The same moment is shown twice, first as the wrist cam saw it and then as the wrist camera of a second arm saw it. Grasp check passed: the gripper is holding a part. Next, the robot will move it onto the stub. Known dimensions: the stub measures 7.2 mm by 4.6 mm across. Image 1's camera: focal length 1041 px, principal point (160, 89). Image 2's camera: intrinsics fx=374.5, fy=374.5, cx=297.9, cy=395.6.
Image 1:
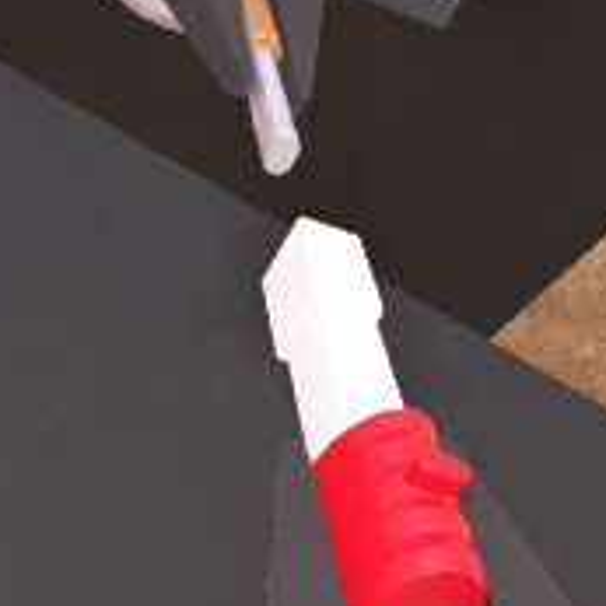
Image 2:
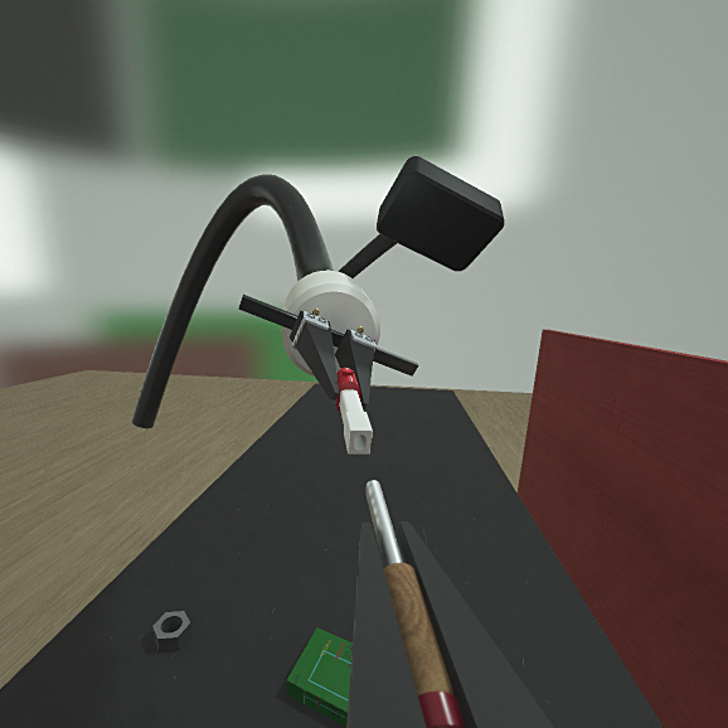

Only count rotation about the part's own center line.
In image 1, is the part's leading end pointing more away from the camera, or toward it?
away
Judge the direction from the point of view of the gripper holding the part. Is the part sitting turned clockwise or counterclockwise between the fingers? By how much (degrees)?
clockwise, 22°
